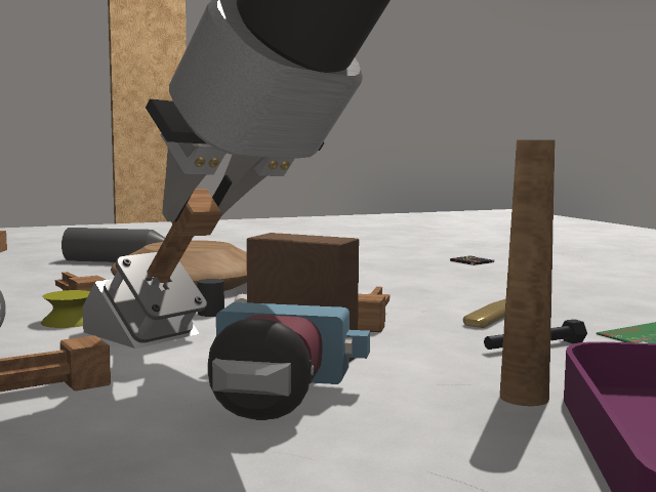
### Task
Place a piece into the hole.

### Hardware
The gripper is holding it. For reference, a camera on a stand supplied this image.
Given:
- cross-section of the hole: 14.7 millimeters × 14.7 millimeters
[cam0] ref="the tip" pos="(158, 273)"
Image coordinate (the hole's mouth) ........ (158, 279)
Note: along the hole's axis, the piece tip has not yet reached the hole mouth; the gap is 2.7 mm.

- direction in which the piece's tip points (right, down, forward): [-0.49, 0.69, 0.53]
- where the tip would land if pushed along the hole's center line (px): (156, 276)
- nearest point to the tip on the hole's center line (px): (160, 276)
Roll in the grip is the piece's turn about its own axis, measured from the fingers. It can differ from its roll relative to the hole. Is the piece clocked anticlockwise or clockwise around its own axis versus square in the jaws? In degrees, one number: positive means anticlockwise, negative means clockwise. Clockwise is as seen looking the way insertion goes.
0
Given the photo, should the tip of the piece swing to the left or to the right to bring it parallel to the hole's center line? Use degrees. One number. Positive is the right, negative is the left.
0
